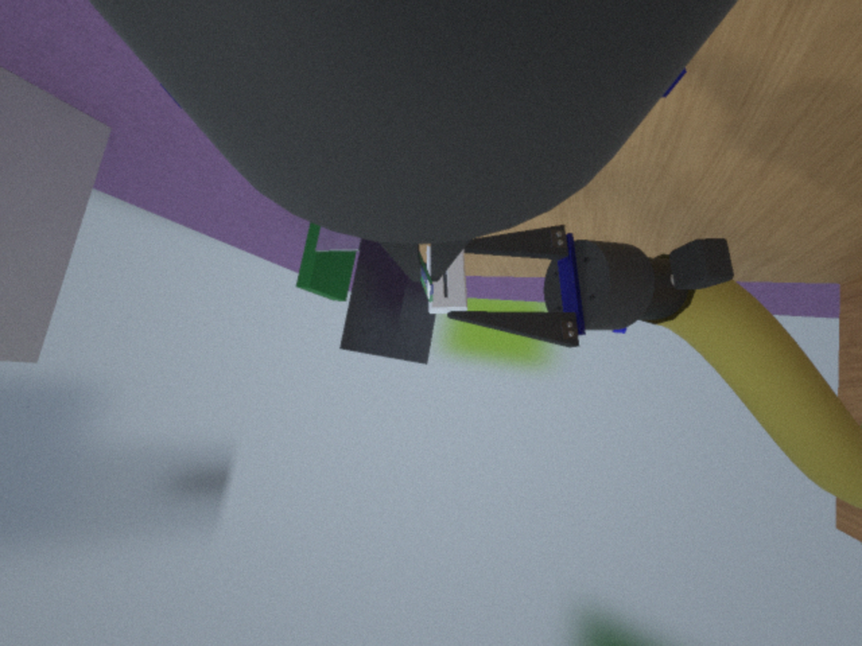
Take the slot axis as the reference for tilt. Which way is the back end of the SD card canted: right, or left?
It's canted left.

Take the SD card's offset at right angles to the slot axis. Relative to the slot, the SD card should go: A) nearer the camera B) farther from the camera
B

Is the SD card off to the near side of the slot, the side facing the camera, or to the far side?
near

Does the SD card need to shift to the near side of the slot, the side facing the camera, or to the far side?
far

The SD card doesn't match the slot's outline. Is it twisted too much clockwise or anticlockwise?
anticlockwise

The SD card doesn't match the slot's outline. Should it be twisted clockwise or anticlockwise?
clockwise

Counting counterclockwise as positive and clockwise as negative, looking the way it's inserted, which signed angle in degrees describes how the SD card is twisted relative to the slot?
18°

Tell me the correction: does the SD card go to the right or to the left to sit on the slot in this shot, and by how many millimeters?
To the right, 13.8 millimeters

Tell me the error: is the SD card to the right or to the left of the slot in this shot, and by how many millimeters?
To the left, 13.8 millimeters

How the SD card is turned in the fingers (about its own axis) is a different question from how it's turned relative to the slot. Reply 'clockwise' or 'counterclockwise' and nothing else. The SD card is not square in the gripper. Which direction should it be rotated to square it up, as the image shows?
clockwise

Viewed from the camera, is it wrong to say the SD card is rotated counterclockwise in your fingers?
No

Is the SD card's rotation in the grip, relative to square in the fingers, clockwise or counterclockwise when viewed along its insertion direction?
Counterclockwise
